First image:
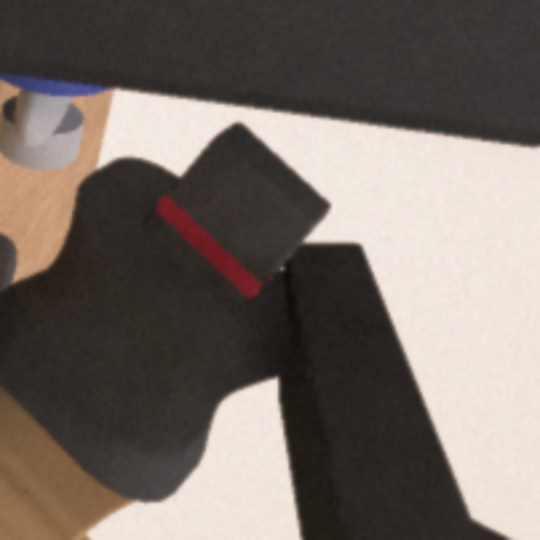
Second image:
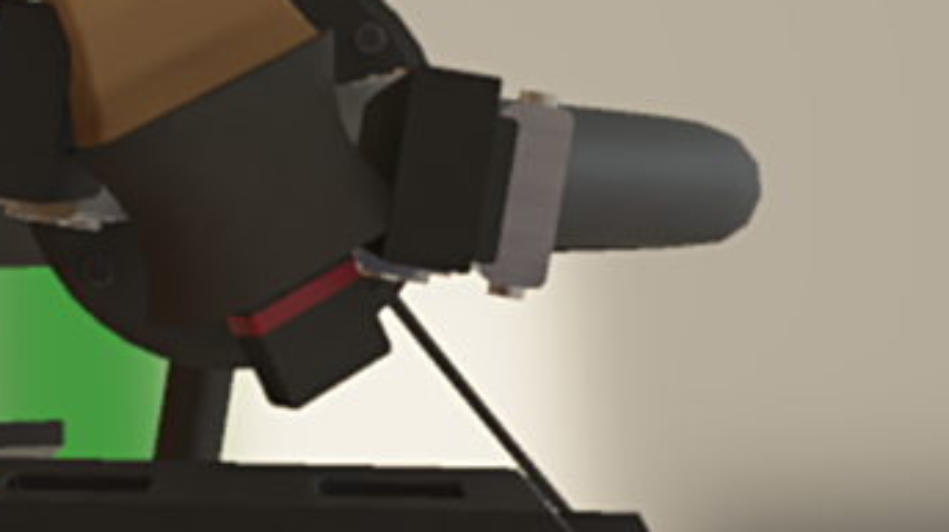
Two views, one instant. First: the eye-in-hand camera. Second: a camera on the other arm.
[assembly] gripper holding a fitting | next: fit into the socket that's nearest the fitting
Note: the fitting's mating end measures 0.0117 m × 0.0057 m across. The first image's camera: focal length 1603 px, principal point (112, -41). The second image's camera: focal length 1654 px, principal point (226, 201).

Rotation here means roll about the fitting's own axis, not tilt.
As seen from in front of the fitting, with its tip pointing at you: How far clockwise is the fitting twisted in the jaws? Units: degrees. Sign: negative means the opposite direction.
29
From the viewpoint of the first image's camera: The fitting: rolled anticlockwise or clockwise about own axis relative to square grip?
Clockwise
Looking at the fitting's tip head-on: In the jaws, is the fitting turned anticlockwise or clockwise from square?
Clockwise
